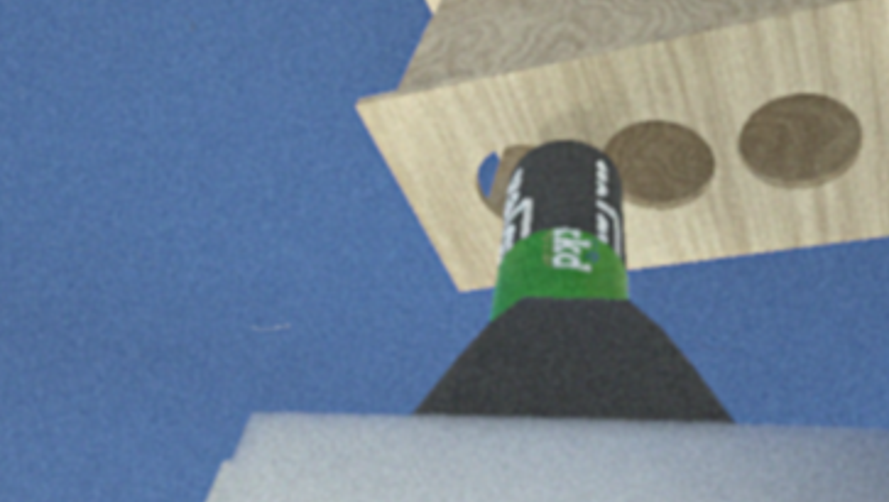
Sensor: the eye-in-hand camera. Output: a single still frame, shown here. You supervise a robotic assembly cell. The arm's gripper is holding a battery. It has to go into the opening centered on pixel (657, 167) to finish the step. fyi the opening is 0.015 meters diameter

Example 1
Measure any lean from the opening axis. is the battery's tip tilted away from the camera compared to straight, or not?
yes
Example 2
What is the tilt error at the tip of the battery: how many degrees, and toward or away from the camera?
9° away from the camera
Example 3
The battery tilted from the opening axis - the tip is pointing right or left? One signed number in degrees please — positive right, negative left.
-6
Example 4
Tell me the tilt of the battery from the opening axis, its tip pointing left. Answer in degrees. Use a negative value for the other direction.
6
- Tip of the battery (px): [565, 187]
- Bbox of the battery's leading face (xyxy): [509, 138, 621, 233]
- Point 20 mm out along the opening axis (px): [646, 276]
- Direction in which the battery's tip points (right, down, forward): [0.03, -0.57, 0.82]
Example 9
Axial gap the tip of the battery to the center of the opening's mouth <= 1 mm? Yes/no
No
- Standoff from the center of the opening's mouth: 5.9 mm
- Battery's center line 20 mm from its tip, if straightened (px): [541, 304]
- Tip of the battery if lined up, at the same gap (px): [654, 196]
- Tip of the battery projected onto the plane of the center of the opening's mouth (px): [571, 158]
